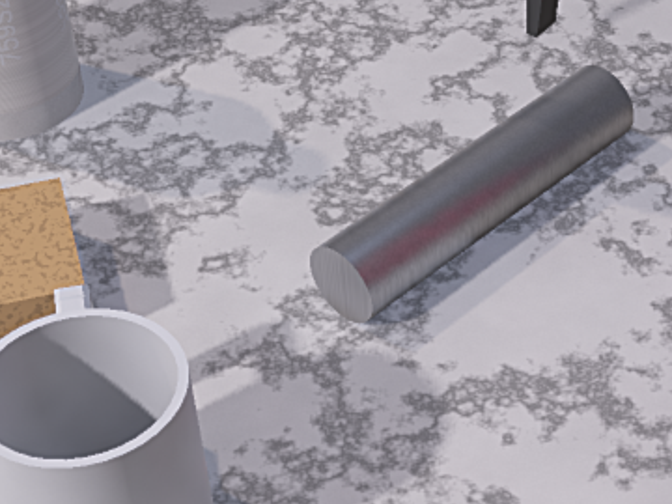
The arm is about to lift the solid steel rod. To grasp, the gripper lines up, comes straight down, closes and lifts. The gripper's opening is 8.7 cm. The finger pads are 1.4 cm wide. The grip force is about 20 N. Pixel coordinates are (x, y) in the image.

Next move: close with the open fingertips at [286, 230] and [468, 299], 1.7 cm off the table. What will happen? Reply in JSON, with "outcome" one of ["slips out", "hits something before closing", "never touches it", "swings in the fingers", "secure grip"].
{"outcome": "swings in the fingers"}
